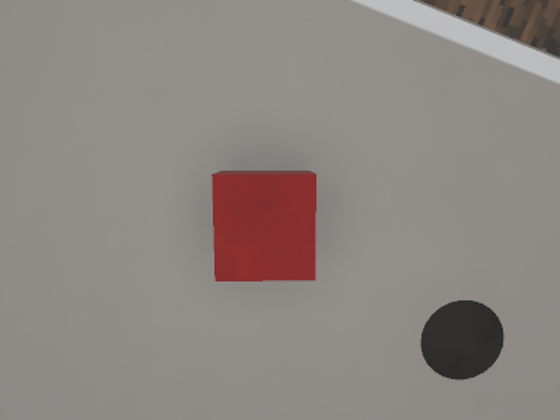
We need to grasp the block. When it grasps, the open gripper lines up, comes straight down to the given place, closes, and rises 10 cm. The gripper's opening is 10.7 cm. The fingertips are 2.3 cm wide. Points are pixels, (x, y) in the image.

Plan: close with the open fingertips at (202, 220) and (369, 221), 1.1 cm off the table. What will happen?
It's held firmly, and lifts cleanly.
